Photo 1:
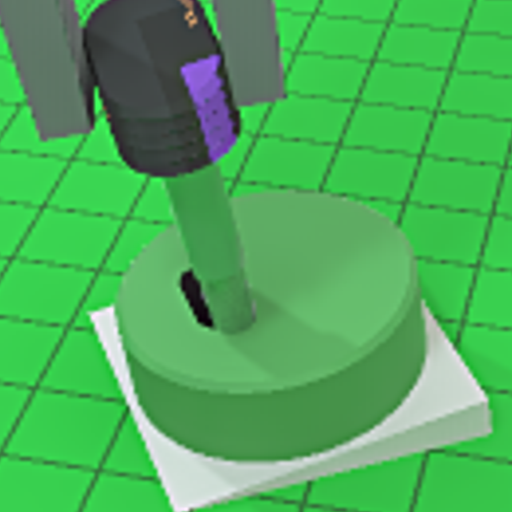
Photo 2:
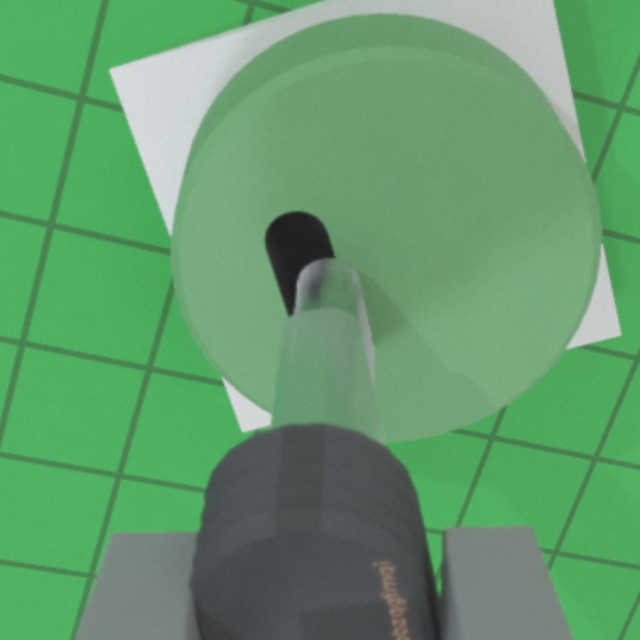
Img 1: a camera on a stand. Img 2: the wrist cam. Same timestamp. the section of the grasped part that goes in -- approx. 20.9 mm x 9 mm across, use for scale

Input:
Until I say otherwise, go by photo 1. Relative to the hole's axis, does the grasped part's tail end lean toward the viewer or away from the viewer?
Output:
toward

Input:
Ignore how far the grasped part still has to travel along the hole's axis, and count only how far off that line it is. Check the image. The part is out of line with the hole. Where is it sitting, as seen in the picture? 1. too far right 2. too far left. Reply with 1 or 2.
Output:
1

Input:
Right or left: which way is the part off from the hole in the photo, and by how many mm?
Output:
Right, 3.6 mm

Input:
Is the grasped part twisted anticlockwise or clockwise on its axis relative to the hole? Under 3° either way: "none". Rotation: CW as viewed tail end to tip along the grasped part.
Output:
clockwise

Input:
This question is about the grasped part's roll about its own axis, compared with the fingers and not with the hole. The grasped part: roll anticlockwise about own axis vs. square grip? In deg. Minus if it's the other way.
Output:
11

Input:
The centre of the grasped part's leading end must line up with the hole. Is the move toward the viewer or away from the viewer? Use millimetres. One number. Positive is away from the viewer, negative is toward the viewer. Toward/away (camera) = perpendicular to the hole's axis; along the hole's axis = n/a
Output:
5.7

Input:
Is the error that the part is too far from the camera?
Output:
No
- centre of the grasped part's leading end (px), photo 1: (228, 299)
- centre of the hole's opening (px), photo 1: (209, 296)
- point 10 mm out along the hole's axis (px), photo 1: (201, 259)
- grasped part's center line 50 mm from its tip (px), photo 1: (172, 116)
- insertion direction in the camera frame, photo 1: [0.14, 0.78, 0.61]
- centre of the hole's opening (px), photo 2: (308, 276)
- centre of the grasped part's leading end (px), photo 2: (337, 316)
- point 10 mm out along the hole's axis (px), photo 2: (308, 306)
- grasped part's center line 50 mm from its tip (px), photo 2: (327, 549)
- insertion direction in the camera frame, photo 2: [-0.03, -0.43, 0.90]
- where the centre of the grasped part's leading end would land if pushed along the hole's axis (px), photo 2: (336, 308)
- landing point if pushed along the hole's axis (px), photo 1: (230, 309)
